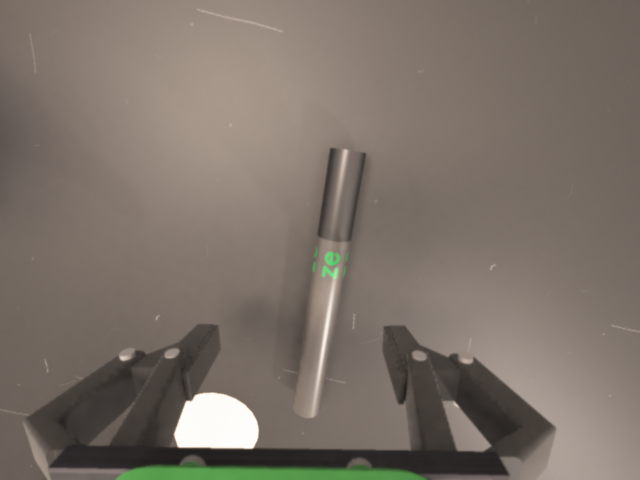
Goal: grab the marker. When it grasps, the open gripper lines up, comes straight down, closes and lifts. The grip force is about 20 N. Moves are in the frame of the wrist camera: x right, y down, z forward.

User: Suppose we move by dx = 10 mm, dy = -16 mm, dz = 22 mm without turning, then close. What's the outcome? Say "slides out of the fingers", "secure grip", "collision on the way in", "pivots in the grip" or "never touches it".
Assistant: slides out of the fingers

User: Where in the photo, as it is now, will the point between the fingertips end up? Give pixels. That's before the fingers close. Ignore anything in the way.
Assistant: [324, 290]
